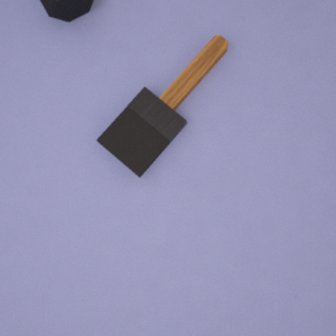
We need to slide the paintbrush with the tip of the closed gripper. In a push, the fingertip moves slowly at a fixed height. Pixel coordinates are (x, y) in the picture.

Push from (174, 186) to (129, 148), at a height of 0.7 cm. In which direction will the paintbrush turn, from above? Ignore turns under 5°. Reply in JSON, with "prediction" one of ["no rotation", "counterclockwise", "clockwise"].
{"prediction": "clockwise"}
